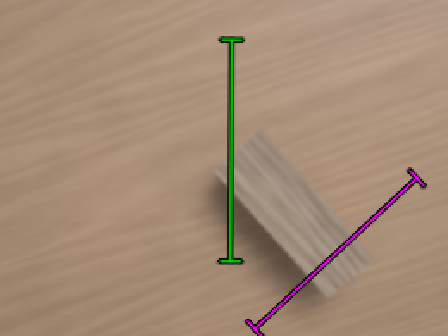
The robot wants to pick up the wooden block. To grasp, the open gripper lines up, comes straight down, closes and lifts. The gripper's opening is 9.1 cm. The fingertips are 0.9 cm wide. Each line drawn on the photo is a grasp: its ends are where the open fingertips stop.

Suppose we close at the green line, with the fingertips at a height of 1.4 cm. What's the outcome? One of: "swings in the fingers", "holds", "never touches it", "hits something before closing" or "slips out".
slips out
